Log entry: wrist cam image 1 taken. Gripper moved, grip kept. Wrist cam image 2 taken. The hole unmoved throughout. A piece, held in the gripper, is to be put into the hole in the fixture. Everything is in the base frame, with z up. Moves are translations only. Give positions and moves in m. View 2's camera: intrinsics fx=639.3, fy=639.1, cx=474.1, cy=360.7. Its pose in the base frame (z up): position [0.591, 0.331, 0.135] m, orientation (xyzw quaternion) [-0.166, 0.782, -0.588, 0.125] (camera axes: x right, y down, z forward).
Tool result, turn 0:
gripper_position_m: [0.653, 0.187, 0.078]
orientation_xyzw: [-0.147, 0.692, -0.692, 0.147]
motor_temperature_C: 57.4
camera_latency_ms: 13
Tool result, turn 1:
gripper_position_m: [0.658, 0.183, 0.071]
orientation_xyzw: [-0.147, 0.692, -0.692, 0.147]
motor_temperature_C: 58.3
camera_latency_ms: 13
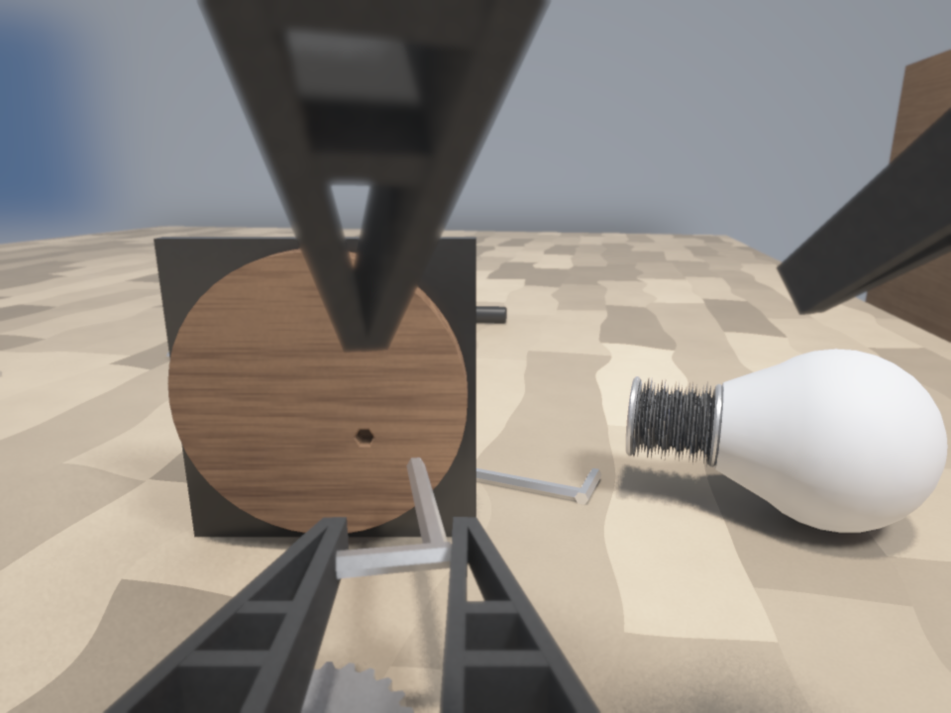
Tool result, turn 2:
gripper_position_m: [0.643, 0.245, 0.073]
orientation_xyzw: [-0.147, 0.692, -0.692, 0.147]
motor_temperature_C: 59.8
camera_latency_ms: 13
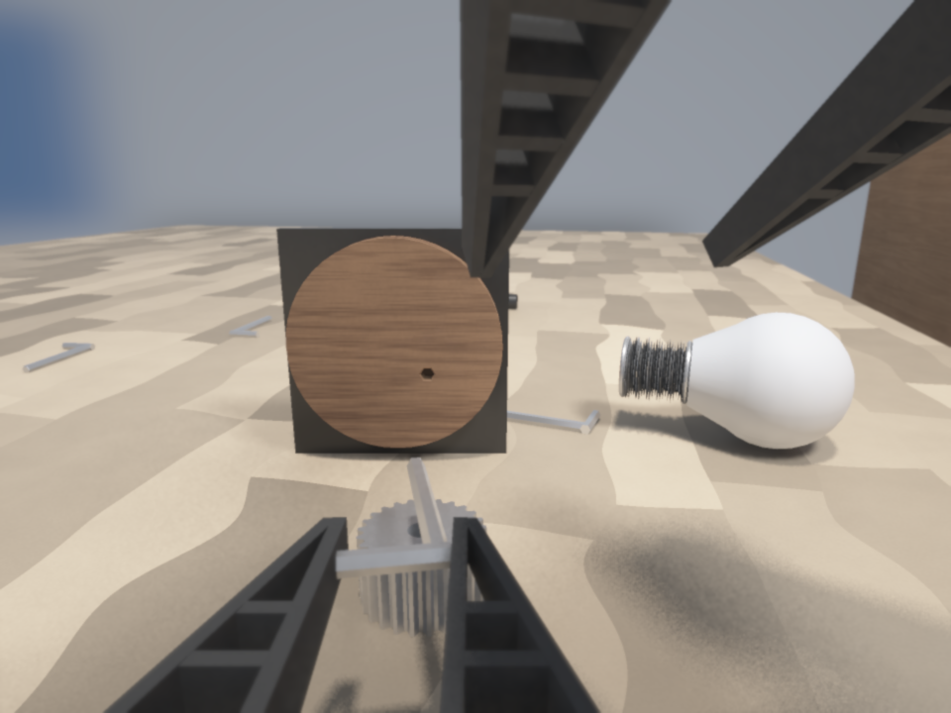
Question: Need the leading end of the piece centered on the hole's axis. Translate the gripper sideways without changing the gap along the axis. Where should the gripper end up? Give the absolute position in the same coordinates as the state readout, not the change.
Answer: [0.645, 0.246, 0.073]
